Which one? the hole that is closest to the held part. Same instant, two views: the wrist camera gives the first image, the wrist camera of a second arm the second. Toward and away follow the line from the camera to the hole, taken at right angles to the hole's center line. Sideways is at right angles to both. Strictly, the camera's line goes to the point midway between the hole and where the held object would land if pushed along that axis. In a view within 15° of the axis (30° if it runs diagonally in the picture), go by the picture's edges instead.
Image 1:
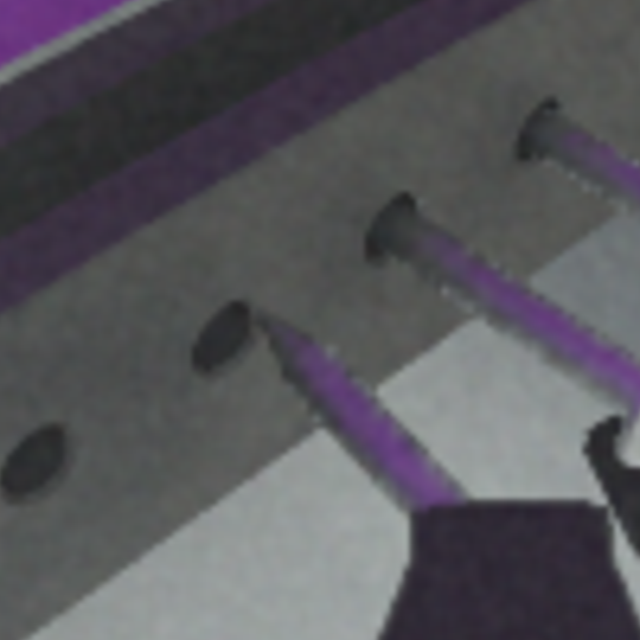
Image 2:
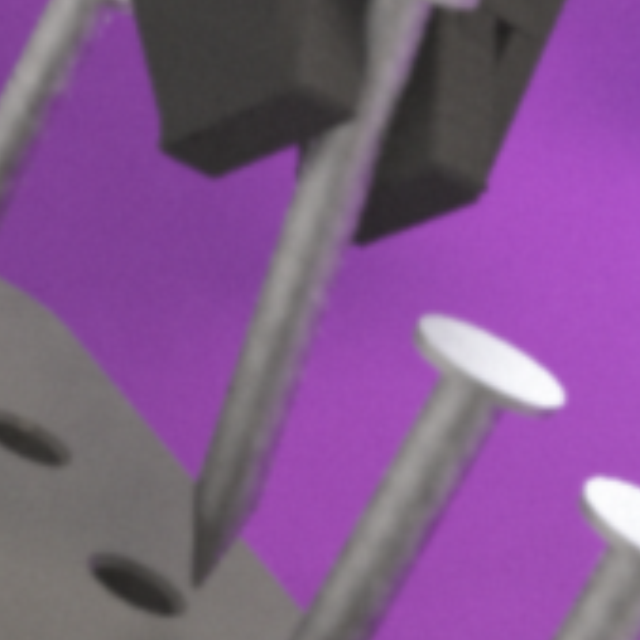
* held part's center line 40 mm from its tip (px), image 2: [376, 57]

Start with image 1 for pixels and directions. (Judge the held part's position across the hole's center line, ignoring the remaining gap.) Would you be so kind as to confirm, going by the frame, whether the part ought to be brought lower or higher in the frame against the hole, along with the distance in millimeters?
Lower, 3 mm

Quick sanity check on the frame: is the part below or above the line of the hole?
Above
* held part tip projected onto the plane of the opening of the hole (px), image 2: [184, 608]
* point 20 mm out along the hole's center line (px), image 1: [400, 473]
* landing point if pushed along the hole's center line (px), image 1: [244, 301]
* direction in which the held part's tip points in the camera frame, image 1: [-0.65, -0.62, 0.43]
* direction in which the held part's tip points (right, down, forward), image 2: [-0.33, 0.92, 0.23]
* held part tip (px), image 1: [259, 312]
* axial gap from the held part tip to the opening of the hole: 2 mm
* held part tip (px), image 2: [195, 586]
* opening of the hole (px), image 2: [137, 585]
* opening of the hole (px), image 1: [227, 339]

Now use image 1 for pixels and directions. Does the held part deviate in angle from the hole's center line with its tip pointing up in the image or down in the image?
up
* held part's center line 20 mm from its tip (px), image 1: [414, 481]
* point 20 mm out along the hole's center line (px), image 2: [269, 345]

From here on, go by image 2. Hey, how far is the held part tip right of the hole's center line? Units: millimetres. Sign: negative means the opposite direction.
4

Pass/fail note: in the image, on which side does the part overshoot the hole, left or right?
Right
